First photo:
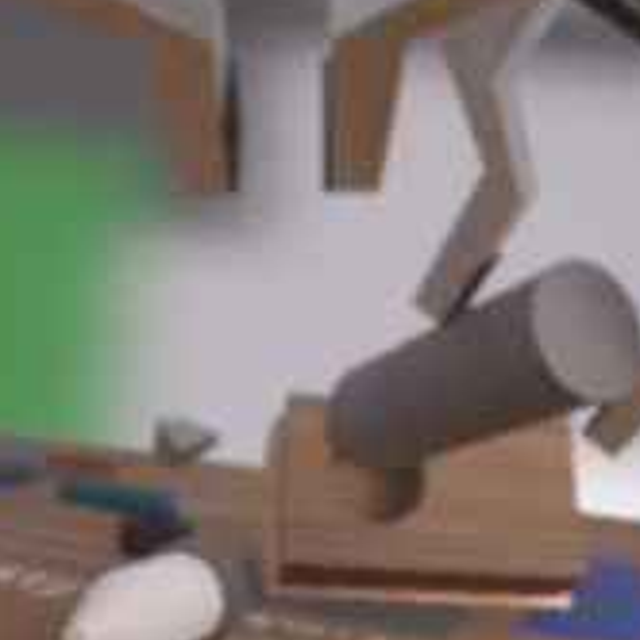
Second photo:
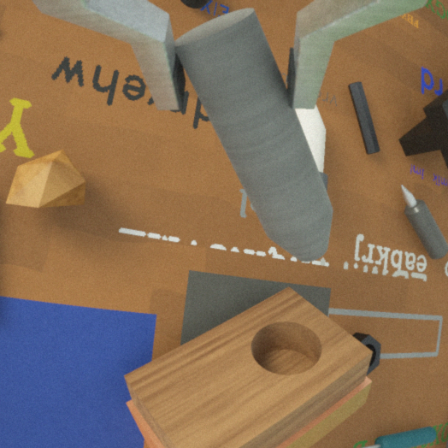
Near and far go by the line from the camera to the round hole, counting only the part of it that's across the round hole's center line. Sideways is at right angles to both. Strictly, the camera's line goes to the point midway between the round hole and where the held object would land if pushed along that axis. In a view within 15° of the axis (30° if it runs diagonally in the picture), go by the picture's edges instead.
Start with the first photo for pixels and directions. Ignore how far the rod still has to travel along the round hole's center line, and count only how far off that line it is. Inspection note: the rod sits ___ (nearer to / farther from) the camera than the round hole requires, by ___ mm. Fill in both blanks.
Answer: Nearer to, 10.7 mm

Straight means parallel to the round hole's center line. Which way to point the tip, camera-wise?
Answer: Toward the camera.

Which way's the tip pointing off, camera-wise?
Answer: Away from the camera.

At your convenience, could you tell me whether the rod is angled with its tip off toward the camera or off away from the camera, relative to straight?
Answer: Away

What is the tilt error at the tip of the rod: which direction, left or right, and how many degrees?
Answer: Left, 22°

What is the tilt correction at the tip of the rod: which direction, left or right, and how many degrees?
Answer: Right, 22°

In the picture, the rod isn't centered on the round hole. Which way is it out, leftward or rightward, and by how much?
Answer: Leftward, 11.3 mm
